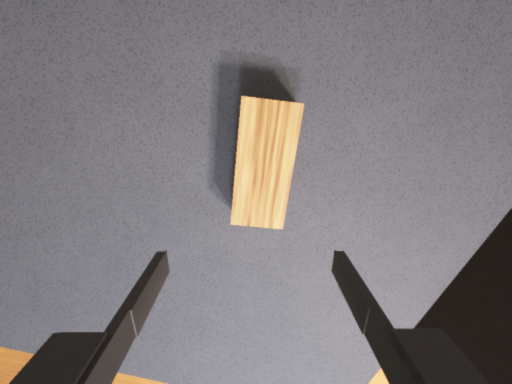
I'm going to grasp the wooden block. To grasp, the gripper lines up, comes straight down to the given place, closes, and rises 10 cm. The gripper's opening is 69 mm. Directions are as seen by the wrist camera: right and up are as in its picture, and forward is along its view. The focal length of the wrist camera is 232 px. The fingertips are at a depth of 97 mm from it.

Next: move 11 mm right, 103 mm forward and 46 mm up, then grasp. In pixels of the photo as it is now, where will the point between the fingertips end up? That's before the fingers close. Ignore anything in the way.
[266, 171]

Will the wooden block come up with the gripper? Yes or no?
No
